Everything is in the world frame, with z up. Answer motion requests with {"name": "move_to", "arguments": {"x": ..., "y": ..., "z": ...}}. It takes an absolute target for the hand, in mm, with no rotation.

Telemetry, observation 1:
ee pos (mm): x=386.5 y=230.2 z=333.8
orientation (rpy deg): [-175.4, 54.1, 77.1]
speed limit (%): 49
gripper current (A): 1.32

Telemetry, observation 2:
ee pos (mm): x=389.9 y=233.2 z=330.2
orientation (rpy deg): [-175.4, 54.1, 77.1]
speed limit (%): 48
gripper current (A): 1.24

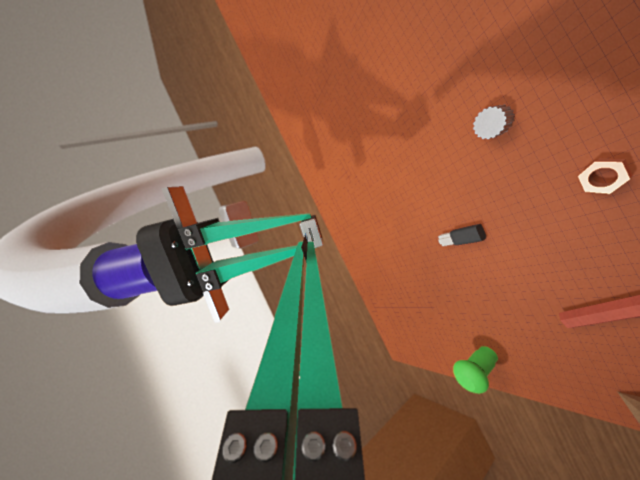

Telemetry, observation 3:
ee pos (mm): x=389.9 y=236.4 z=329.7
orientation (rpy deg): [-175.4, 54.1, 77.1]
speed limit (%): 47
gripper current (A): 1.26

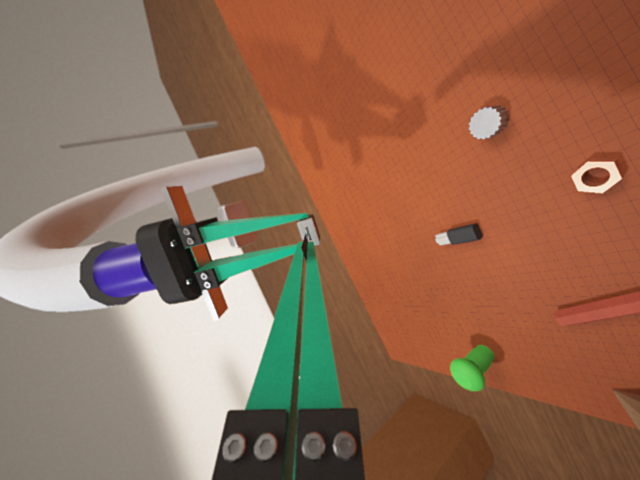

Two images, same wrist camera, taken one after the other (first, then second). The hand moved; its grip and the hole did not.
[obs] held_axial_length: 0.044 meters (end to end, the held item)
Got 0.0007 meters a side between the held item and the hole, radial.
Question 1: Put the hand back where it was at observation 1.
{"name": "move_to", "arguments": {"x": 386.5, "y": 230.2, "z": 333.8}}
